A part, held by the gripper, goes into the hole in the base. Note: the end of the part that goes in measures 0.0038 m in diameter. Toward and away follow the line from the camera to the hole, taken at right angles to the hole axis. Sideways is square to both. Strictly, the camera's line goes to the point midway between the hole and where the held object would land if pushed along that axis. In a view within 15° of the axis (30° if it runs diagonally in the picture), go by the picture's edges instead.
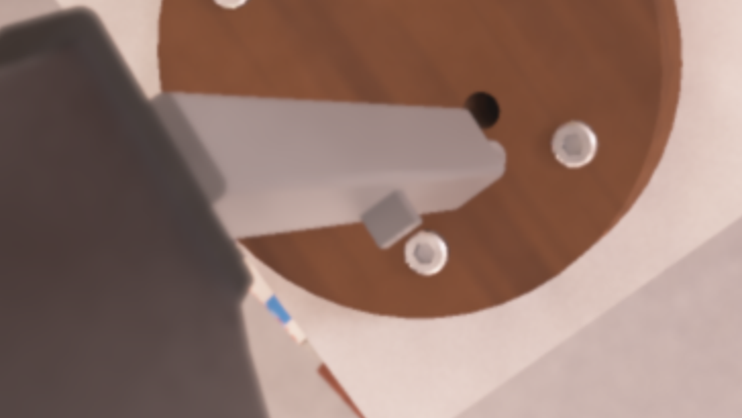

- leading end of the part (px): (489, 157)
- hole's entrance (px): (481, 110)
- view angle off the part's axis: 22 deg
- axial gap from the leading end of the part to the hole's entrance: 3.1 mm
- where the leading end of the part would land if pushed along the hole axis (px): (498, 153)
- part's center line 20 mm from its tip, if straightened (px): (417, 189)
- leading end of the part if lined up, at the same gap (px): (471, 113)

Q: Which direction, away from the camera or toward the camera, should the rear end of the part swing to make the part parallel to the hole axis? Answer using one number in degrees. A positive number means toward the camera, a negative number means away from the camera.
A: 1

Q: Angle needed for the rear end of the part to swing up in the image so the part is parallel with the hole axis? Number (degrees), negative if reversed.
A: -8
